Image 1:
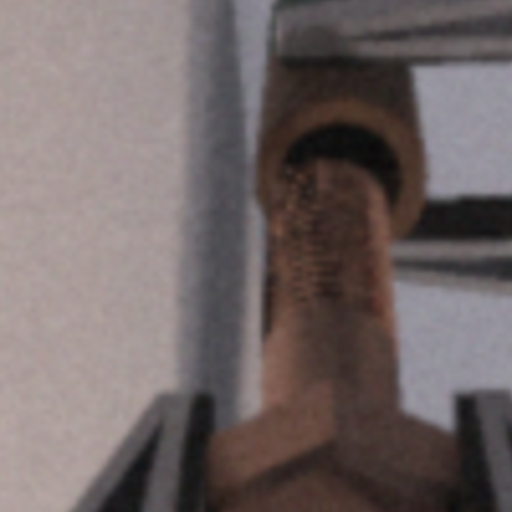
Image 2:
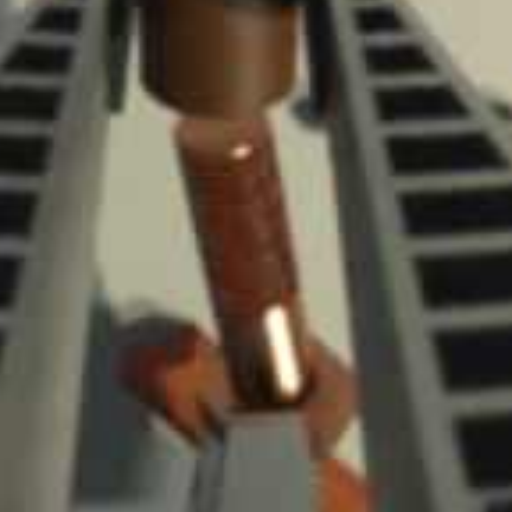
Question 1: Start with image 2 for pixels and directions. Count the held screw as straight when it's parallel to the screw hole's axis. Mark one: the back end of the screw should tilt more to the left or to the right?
left
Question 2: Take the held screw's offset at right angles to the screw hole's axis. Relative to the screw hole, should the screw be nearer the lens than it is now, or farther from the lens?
Nearer
